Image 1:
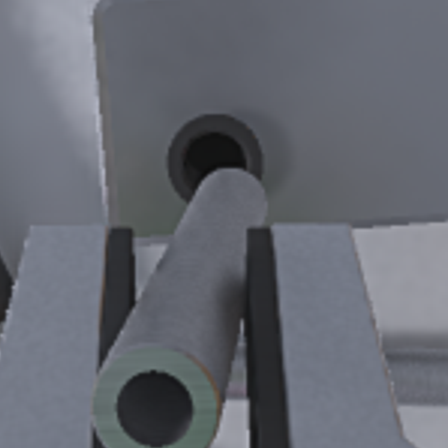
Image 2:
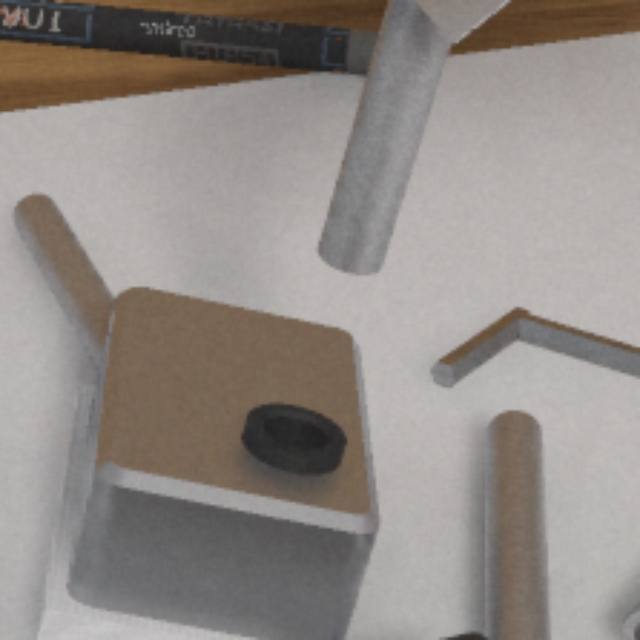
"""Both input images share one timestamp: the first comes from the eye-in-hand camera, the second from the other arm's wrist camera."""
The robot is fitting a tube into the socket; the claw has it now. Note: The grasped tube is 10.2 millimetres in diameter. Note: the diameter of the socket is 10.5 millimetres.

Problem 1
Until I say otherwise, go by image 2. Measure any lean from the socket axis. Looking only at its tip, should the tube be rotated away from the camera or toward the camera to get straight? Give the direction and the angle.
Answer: Toward the camera, 6.2°
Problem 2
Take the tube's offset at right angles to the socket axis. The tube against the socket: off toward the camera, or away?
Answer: away
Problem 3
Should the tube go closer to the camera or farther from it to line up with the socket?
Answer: Closer
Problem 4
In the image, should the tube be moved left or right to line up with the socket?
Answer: Left
